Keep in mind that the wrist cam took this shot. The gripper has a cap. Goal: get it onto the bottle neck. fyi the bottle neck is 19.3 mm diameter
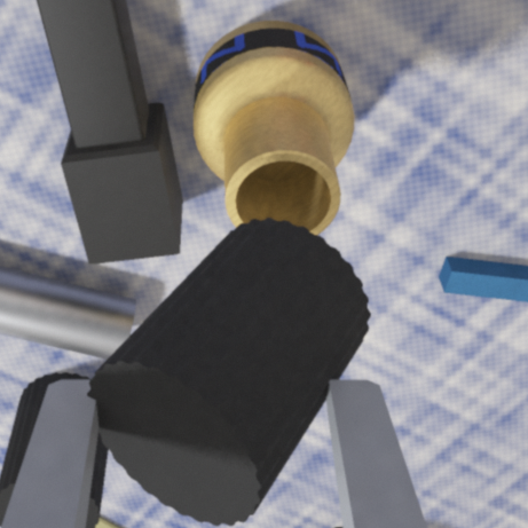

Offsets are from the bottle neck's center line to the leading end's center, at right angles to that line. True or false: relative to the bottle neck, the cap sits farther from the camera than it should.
True
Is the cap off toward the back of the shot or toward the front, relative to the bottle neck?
Toward the back
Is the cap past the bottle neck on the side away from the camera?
Yes
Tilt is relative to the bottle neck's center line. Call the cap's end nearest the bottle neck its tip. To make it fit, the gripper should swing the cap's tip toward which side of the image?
Left
